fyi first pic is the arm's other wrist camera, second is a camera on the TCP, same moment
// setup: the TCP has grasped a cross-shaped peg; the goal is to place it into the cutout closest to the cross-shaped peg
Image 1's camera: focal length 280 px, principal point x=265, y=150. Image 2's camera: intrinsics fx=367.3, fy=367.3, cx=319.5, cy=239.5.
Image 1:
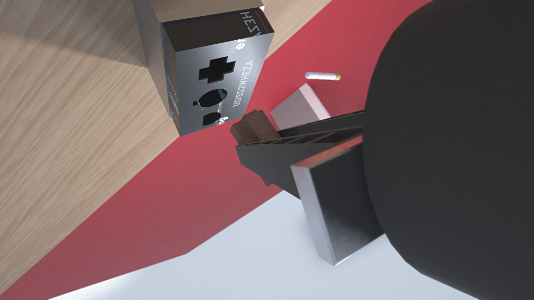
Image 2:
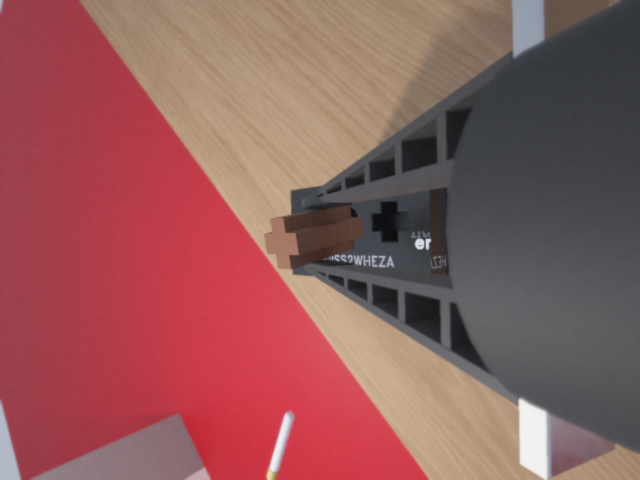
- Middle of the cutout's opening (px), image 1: x=217, y=70
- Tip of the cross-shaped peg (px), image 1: x=245, y=119
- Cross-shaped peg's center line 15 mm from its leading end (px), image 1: x=258, y=139
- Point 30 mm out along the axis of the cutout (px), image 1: x=235, y=108
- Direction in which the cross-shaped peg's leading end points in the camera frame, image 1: [-0.56, -0.82, 0.11]
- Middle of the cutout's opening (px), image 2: x=389, y=221
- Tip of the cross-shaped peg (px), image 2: x=345, y=227
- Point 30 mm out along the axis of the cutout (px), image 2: x=358, y=220
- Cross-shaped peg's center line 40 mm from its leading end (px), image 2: x=286, y=242
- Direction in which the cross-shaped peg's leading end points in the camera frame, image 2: [0.71, -0.20, 0.67]
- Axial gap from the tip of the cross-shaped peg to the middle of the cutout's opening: 39 mm
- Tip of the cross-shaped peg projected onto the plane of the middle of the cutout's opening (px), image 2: x=386, y=227
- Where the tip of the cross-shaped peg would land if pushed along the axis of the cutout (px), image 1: x=221, y=71
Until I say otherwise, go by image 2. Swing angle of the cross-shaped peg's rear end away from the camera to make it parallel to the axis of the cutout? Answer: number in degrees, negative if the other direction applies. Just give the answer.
-3
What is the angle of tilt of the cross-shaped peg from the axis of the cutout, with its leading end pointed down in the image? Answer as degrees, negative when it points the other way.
-10
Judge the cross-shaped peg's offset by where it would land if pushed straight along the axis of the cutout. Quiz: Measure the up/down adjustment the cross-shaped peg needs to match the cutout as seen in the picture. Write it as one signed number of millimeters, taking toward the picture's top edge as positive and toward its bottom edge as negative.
+3 mm
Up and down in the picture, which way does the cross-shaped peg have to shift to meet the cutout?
Up
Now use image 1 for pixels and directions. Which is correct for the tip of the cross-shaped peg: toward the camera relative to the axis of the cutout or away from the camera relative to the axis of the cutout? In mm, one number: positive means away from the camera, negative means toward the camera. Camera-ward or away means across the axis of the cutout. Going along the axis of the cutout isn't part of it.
3
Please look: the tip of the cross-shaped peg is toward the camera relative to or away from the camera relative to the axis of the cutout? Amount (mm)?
Away, 3 mm
